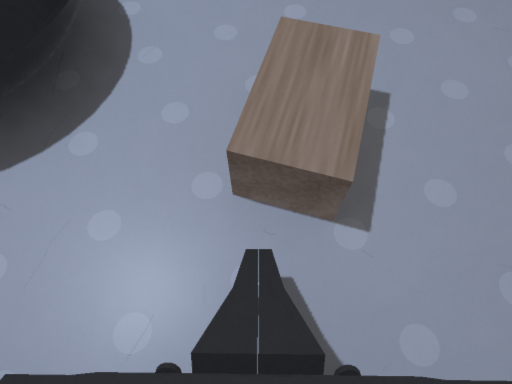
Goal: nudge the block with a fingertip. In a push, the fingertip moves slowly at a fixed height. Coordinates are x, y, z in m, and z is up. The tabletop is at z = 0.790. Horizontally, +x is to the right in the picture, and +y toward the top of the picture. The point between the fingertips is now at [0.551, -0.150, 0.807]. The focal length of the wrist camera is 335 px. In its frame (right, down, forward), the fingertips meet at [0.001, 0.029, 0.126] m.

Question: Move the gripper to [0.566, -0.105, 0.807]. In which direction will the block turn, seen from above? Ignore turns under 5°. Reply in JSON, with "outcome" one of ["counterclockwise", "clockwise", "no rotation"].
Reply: {"outcome": "no rotation"}

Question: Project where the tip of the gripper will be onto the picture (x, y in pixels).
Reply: [291, 167]

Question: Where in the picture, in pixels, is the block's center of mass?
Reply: [306, 115]

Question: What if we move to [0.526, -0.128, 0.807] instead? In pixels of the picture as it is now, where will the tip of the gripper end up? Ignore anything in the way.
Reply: [196, 215]

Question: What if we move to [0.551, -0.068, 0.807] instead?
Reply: [258, 103]
